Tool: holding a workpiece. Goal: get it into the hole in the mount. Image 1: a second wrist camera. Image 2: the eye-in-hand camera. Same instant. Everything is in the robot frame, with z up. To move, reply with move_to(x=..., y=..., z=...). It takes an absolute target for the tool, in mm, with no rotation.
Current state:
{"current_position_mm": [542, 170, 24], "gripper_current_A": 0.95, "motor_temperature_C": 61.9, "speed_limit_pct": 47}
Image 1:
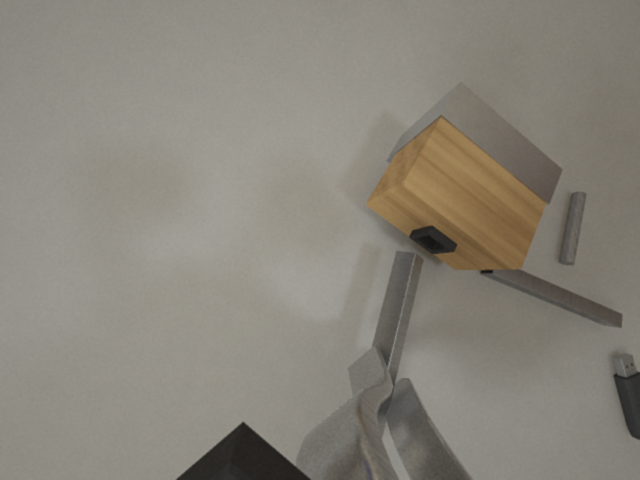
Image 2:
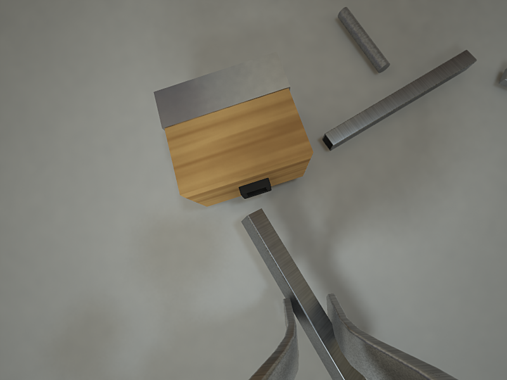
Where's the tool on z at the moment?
24
